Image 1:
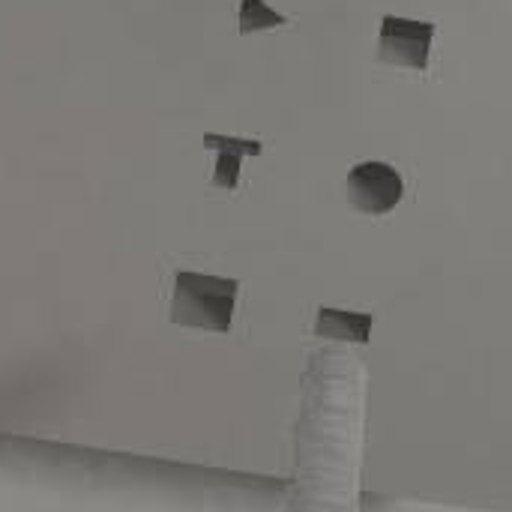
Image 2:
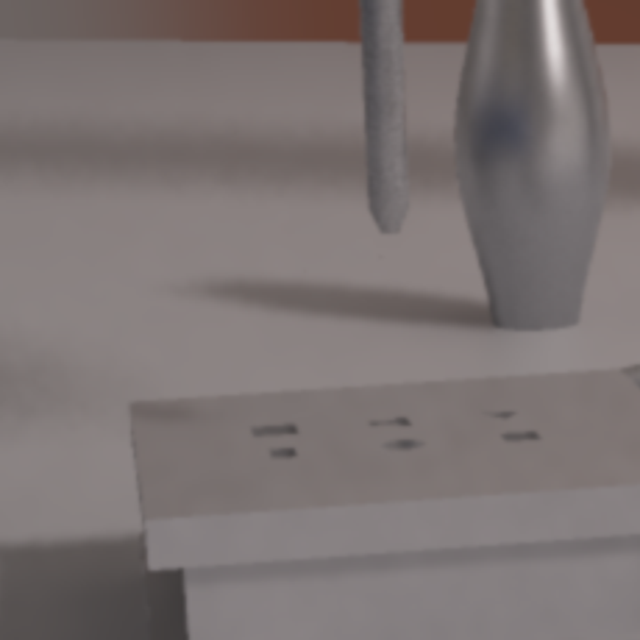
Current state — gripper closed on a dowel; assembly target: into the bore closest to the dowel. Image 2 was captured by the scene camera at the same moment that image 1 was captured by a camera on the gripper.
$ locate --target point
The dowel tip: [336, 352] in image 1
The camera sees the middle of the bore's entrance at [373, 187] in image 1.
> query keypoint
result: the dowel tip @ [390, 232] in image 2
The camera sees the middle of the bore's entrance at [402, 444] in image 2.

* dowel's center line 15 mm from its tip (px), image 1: [322, 500]
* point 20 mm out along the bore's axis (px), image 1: [363, 335]
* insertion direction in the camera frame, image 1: [-0.01, -0.32, 0.95]
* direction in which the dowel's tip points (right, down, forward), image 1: [-0.01, -0.32, 0.95]
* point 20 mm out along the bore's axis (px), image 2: [394, 256]
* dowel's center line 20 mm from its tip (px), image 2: [381, 35]
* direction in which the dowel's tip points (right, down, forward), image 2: [0.05, 0.94, 0.34]
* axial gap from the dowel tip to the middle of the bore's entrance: 22 mm
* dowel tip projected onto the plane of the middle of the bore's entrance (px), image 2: [398, 441]
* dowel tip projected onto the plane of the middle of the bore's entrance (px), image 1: [351, 186]
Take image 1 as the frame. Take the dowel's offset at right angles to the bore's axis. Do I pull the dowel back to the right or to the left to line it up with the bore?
right
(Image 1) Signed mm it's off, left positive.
2 mm
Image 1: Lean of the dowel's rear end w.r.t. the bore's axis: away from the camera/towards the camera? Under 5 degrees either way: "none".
none
